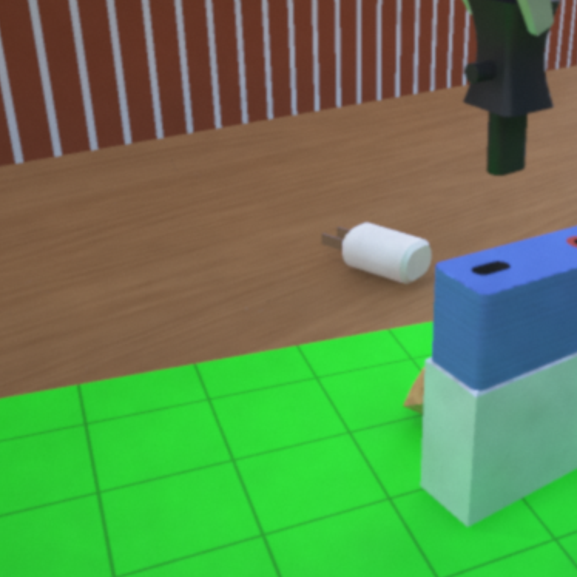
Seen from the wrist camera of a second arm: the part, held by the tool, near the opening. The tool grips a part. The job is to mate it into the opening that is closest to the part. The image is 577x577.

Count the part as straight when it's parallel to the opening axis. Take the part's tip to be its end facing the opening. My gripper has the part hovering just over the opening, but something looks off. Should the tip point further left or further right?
Further left.

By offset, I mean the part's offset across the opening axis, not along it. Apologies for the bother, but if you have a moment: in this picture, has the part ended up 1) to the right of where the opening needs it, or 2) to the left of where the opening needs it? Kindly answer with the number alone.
1

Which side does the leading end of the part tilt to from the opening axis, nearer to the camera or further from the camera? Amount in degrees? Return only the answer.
further, 2°

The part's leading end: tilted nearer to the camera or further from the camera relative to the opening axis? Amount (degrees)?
further, 2°

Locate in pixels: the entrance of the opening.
(491, 268)

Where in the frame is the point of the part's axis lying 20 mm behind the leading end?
(508, 105)

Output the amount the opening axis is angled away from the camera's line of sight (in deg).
65°

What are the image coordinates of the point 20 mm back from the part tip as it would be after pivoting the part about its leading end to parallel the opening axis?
(510, 105)

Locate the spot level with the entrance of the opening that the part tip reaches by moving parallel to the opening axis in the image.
(498, 267)
